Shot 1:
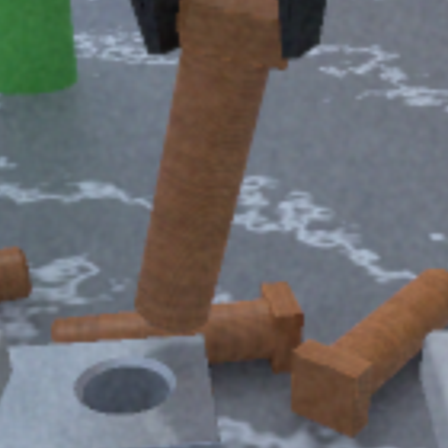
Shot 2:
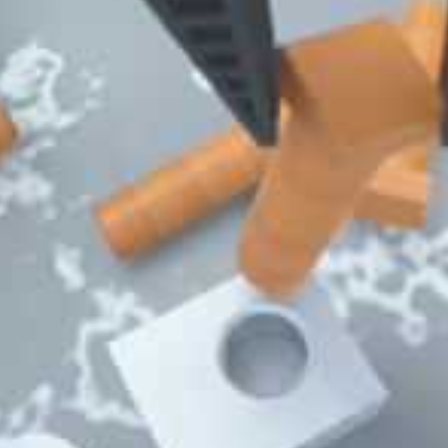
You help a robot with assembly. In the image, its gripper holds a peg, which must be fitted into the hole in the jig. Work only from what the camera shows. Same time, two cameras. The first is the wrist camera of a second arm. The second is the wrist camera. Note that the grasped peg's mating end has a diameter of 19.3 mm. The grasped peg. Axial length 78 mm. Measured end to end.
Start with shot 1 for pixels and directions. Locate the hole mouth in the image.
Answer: (125, 384)
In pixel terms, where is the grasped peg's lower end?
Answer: (170, 314)
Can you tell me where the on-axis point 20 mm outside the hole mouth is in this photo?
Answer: (119, 312)
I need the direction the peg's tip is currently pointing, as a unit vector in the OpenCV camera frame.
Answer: [-0.21, 0.81, 0.55]
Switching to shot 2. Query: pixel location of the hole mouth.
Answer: (264, 350)
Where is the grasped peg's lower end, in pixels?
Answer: (272, 259)
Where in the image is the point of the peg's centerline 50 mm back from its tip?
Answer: (324, 161)
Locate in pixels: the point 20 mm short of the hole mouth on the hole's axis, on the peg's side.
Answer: (261, 330)
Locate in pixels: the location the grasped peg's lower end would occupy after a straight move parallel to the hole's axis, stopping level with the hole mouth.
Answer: (273, 270)
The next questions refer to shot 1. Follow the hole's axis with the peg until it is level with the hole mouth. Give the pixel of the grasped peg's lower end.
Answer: (172, 343)
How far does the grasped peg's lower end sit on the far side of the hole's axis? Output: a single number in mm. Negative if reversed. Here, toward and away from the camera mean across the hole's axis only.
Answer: 17
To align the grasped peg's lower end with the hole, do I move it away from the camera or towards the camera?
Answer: Towards
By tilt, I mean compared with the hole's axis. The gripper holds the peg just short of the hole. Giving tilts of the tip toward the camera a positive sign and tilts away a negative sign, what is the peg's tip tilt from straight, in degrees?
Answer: -4°
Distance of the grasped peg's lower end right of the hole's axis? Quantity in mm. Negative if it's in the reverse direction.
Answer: 12
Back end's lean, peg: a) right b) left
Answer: a
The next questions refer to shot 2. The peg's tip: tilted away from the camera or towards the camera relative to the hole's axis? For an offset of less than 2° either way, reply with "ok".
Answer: ok
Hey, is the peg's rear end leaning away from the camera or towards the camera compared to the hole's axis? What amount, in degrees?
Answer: Away, 1°
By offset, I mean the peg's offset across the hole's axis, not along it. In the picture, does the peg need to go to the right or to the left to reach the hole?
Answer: It needs to go to the left.
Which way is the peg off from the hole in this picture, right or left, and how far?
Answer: Right, 5 mm
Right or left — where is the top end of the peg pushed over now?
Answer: It is pushed over to the right.
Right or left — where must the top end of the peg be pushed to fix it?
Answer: It must be pushed to the left.
